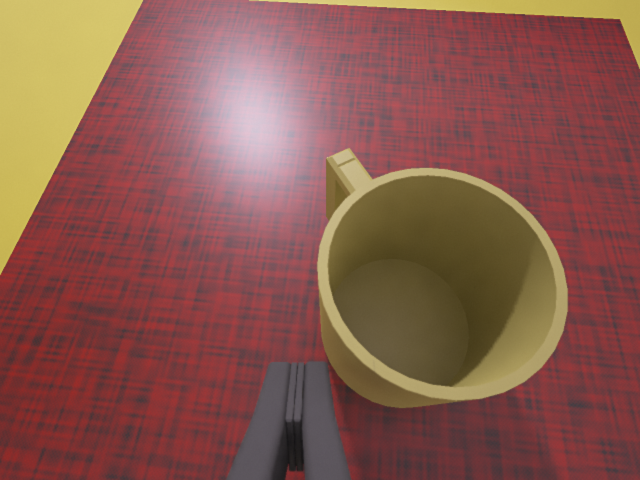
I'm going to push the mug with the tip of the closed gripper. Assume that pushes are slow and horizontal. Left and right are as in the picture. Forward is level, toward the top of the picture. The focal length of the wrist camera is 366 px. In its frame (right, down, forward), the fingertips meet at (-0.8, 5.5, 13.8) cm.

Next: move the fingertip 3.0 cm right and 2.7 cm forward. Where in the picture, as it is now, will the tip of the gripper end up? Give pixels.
(375, 315)

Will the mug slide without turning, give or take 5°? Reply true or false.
true

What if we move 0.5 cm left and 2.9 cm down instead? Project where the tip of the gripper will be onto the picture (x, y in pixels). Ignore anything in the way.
(291, 391)

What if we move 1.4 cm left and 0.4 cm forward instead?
(263, 375)
